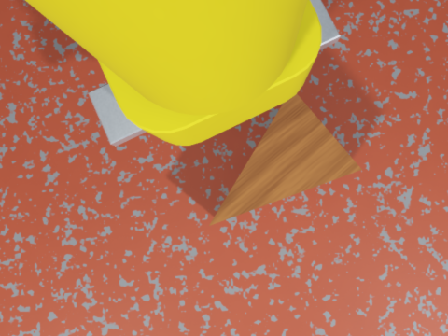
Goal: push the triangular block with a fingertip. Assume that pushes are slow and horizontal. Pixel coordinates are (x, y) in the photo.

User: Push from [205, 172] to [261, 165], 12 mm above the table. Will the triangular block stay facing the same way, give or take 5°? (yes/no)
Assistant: no
